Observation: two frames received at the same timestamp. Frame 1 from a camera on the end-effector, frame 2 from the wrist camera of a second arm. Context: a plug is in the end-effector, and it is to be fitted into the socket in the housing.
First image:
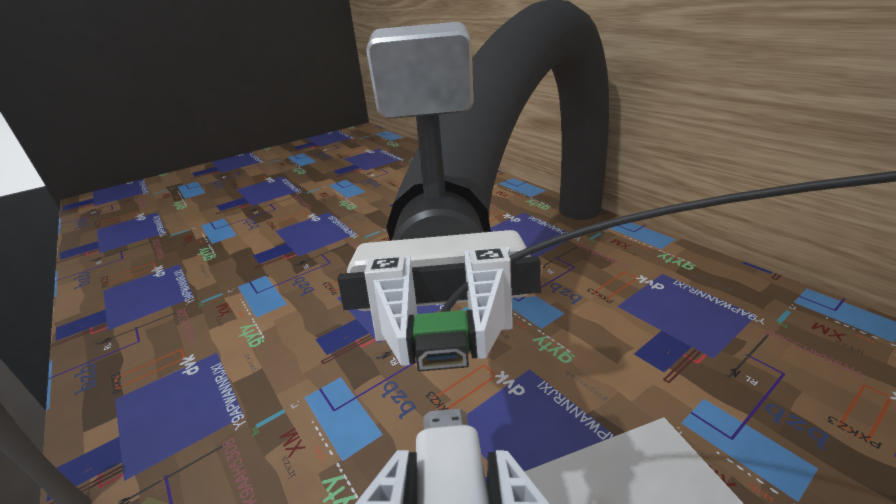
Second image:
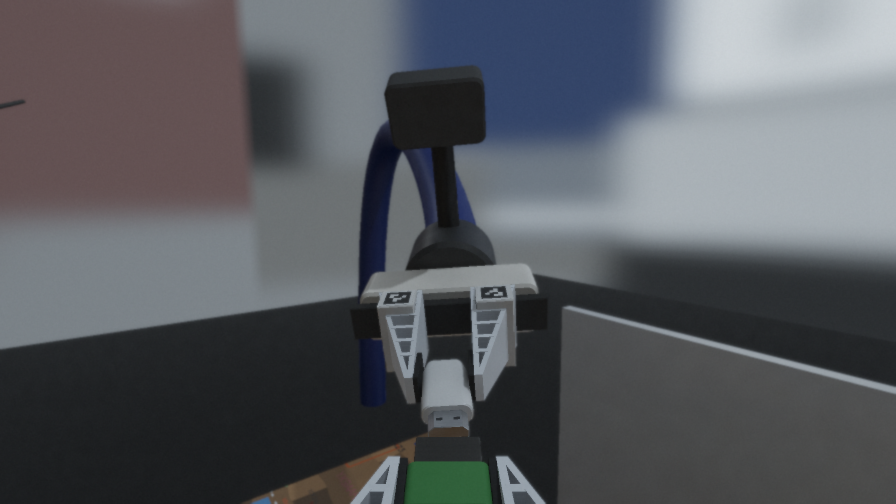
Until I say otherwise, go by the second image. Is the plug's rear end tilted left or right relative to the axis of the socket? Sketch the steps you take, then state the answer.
Tip at (448, 432)
30 mm back along its center line: (445, 382)
If it were straight, that would be at (448, 379)
The difference has a component of 3.1 px left
At about 2.47 px/mm, that's 3.1 / 2.47 = 1.3 mm
Its rear end leans asin(1.3 / 30) = 2° that way, so its tip points right
So: left

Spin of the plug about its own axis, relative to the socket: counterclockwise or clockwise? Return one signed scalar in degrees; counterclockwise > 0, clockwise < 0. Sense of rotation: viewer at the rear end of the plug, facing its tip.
-2

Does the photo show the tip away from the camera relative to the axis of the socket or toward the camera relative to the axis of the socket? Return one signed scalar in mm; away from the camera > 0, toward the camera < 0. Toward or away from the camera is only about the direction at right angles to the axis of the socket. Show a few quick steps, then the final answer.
The second image: tip at (448, 432), socket at (447, 449)
The first image: tip at (445, 414), socket at (442, 358)
Let g be the gap along the axis, d the offset away from the second image's camera, and s the offset to the right in the second image
s ≈ 0.2 mm
In the second image it looks 5.3 mm out along the axis: 0.69 g - 0.73 d = 5.3
In the first image it looks 17.7 mm out along the axis: 0.57 g + 0.82 d + 0.05 s = 17.7
Solving: g = 17.6 mm, d = 9.4 mm
So: 9.4

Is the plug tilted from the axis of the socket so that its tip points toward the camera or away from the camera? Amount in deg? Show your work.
Tip at (448, 432)
30 mm back along its center line: (445, 382)
If it were straight, that would be at (448, 379)
The difference has a component of 2.7 px away from the camera
At about 2.1 px/mm, that's 2.7 / 2.1 = 1.3 mm
Its rear end leans asin(1.3 / 30) = 2° that way, so its tip points toward the camera
So: toward, 2°
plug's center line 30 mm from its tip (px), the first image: (452, 499)
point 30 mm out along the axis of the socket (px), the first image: (444, 419)
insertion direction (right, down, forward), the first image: [-0.03, -0.36, 0.93]
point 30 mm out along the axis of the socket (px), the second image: (447, 386)
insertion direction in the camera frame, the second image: [0.00, 0.32, -0.95]
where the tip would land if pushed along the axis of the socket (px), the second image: (448, 474)
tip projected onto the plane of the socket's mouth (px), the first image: (443, 380)
